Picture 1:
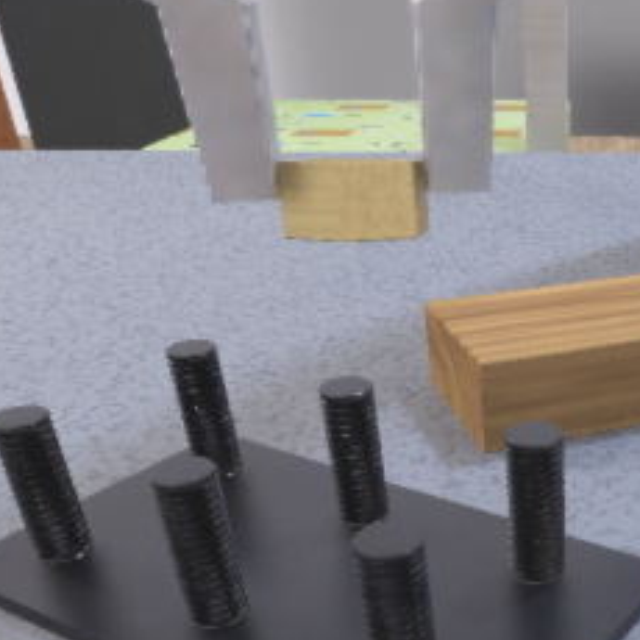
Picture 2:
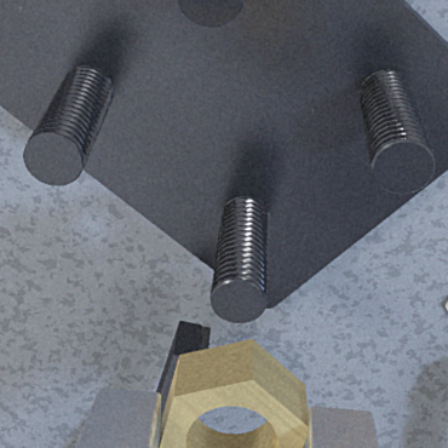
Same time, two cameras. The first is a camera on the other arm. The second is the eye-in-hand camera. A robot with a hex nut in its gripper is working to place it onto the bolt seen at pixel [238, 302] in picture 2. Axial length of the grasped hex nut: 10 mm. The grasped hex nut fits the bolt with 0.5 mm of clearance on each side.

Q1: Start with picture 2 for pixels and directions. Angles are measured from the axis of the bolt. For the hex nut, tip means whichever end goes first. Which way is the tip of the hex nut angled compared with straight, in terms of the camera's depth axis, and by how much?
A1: Away from the camera, 9°
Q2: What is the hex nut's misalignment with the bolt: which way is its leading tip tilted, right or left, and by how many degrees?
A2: Left, 2 degrees
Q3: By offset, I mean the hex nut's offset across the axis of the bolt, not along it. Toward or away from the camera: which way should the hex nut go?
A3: Away from the camera
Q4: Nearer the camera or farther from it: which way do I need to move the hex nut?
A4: Farther from it.
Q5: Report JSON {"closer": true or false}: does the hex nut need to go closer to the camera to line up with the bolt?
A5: {"closer": false}
